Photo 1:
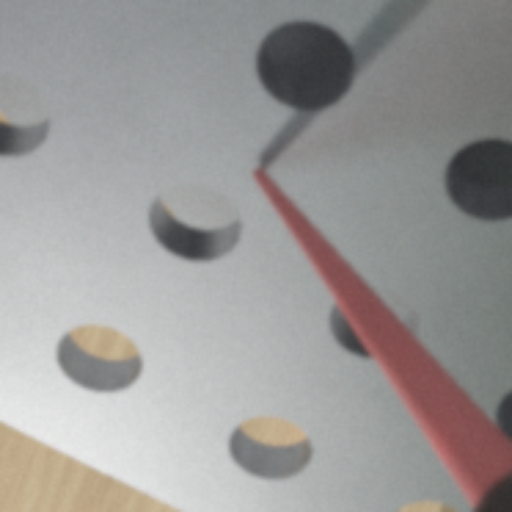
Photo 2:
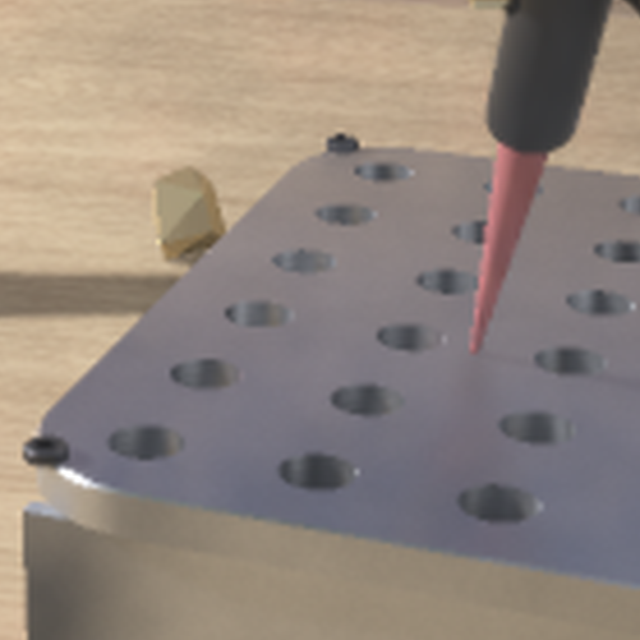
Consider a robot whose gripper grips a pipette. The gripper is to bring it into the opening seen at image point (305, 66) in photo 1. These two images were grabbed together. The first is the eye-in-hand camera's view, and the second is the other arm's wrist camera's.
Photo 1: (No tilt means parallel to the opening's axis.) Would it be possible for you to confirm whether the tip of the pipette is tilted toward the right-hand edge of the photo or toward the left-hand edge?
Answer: It is tilted toward the left-hand edge.

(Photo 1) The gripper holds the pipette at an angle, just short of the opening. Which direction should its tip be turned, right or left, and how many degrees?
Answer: Right, 35.1 degrees

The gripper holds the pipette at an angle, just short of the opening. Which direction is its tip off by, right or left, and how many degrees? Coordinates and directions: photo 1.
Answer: Left, 35.1 degrees

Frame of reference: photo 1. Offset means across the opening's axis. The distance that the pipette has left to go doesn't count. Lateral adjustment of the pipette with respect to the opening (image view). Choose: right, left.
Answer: Right

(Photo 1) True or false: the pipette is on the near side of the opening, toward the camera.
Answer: False

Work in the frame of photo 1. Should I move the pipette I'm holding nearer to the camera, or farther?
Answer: I should move it nearer.

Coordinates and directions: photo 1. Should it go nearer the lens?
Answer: Yes

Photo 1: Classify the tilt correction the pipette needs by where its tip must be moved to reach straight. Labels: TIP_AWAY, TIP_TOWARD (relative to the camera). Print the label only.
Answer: TIP_AWAY

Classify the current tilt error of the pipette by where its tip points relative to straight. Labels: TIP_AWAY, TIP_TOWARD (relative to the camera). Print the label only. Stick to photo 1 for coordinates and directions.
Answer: TIP_TOWARD

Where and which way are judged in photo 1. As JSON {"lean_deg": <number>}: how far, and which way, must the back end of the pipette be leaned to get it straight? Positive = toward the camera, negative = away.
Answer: {"lean_deg": 1.7}
